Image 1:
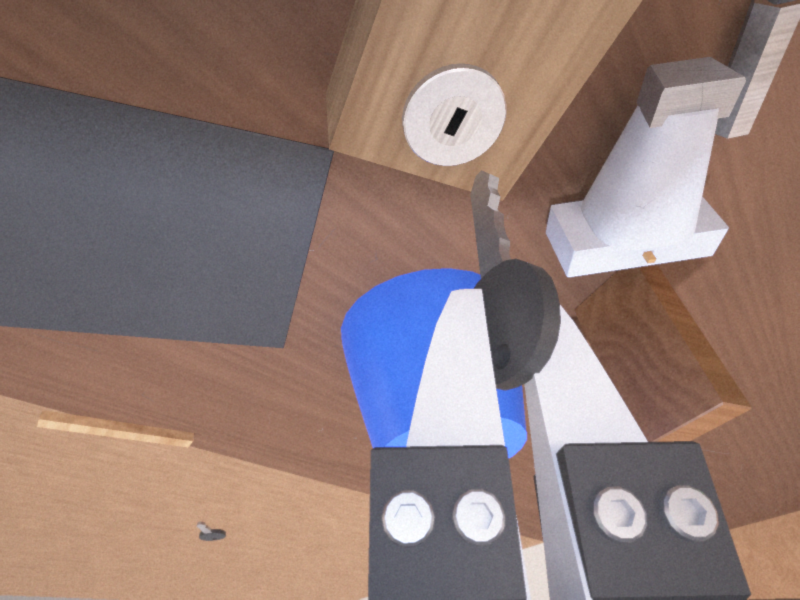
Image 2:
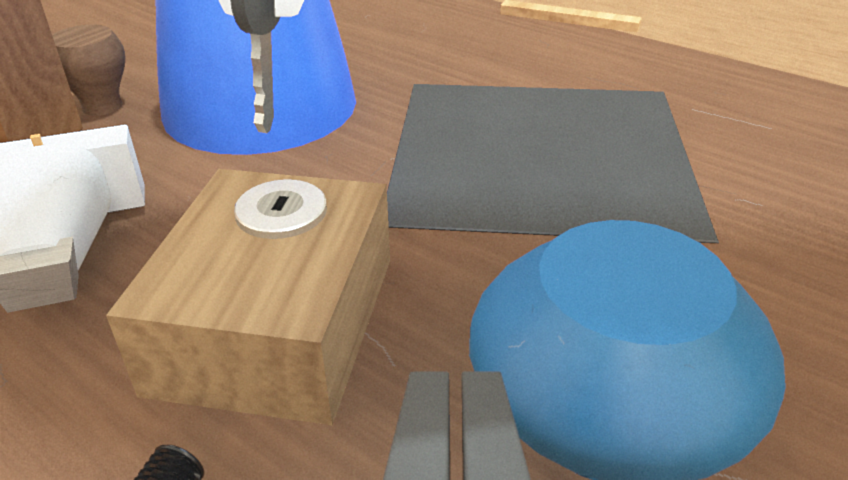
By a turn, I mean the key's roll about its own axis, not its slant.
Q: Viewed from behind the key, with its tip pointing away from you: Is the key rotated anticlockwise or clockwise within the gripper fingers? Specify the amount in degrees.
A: Clockwise, 30.1 deg
